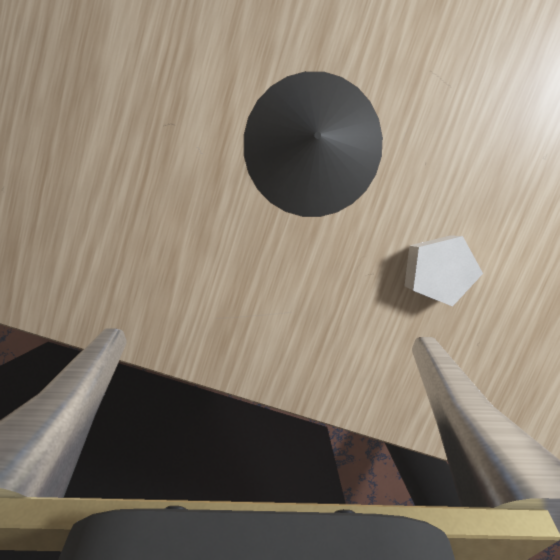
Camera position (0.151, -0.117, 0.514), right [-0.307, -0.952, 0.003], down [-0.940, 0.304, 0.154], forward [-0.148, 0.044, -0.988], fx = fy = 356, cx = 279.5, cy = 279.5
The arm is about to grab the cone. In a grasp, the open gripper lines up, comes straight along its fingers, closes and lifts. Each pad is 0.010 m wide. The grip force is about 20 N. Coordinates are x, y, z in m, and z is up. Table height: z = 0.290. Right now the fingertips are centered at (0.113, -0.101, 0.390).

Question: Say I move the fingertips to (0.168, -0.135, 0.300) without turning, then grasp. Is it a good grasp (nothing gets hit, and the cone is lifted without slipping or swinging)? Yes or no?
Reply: No

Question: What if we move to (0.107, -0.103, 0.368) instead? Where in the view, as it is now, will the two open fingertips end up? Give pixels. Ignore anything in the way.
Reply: (157, 331) and (403, 337)

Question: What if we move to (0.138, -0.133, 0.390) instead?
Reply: (181, 241) and (482, 249)

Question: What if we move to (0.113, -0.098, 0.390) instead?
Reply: (117, 338) and (405, 346)

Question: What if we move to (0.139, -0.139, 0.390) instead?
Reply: (197, 235) and (498, 243)

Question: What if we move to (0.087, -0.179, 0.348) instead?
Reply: (332, 310) and (551, 315)

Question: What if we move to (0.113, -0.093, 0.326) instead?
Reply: (160, 304) and (354, 309)

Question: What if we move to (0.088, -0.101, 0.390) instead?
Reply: (149, 397) and (430, 404)
